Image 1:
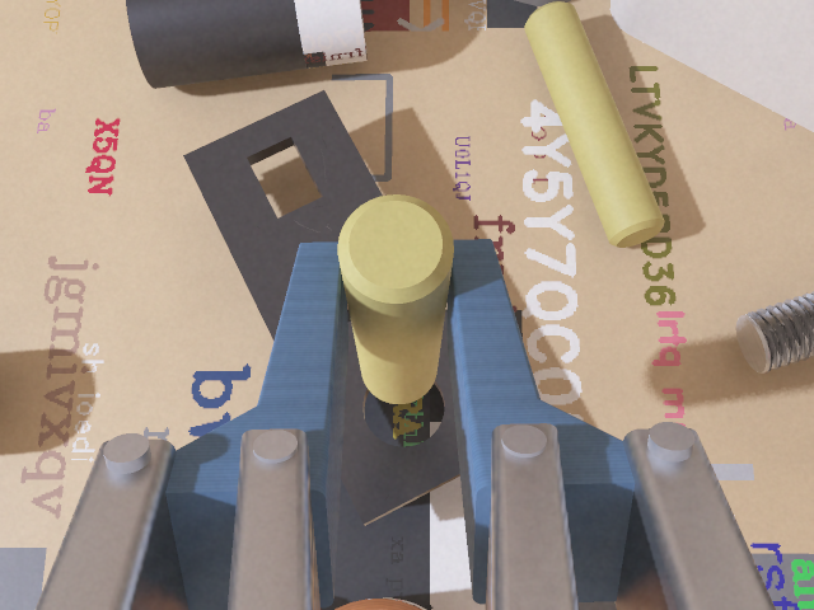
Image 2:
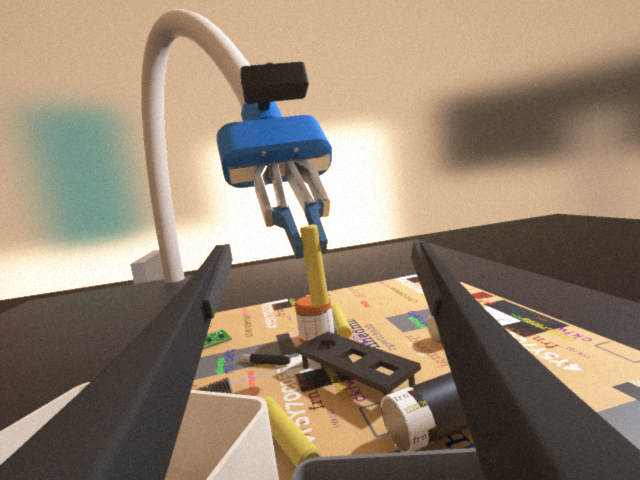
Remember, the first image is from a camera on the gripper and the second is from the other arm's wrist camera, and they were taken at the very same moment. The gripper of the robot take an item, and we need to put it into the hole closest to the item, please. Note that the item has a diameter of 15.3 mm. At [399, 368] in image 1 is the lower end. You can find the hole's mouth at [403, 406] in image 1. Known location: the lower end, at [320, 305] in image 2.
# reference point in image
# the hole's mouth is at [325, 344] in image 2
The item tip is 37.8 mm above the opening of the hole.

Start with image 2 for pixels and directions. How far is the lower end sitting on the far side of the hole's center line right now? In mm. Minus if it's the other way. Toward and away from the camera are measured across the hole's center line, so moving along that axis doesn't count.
-0.4
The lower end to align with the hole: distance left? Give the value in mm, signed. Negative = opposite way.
-0.1
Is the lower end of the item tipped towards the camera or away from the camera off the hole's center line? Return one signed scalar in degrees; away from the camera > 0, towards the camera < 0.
0
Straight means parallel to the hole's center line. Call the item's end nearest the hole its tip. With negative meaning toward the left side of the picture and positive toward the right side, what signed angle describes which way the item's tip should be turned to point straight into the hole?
-2°
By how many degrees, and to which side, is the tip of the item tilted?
2° to the right
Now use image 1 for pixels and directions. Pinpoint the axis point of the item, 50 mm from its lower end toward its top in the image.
[397, 293]
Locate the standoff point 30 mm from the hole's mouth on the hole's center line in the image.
[399, 378]
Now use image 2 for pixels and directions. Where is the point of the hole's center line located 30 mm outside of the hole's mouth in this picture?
[321, 313]
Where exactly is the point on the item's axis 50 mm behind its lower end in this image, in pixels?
[311, 250]
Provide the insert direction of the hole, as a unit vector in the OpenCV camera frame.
[0.12, 0.98, 0.15]
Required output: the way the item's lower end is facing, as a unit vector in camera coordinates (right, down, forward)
[0.15, 0.98, 0.16]
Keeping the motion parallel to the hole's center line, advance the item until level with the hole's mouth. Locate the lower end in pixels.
[325, 344]
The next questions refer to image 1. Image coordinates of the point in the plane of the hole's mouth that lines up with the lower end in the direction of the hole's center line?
[404, 404]
